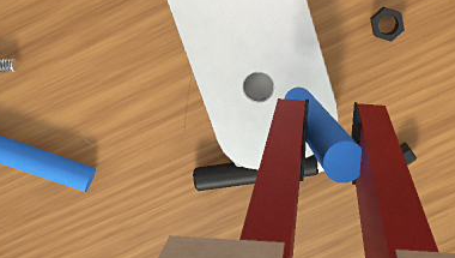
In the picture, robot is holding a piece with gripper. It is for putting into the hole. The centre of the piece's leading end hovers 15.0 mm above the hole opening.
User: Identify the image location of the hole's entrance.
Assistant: (258, 87)
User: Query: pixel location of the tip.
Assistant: (298, 101)
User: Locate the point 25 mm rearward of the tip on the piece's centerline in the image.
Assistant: (309, 116)
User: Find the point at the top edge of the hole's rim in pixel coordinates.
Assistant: (258, 72)
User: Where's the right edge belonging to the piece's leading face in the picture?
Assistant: (312, 101)
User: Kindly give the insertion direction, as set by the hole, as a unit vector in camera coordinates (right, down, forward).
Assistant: [-0.06, -0.29, 0.96]
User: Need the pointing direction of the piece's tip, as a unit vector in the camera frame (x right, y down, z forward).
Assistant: [-0.18, -0.24, 0.95]
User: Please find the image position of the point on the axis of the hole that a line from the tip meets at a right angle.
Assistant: (257, 96)
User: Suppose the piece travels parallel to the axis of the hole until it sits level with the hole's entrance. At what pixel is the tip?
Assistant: (296, 92)
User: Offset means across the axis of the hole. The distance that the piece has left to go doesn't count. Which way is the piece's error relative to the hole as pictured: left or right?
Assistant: Right
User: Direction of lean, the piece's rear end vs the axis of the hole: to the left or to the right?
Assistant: right
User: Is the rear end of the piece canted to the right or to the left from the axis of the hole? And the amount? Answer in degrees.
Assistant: 7 deg right
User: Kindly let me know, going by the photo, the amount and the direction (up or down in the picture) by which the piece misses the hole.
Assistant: Down, 2.5 mm
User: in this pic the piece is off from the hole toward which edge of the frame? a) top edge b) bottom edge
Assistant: b
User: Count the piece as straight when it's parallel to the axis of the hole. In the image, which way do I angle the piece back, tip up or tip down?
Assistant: Tip up
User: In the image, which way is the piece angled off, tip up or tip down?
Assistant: Tip down
